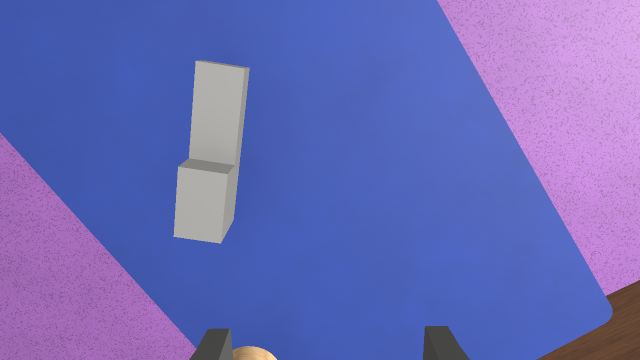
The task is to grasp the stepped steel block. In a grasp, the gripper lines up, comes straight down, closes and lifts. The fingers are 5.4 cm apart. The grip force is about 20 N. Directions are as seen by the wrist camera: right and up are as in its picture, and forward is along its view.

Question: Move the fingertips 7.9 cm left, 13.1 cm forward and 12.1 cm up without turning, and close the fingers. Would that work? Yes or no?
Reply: No

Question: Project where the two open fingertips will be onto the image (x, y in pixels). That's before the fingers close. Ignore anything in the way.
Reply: [144, 54] and [235, 52]

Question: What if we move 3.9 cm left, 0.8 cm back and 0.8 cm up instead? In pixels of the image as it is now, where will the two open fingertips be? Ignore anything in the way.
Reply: [79, 327] and [284, 325]
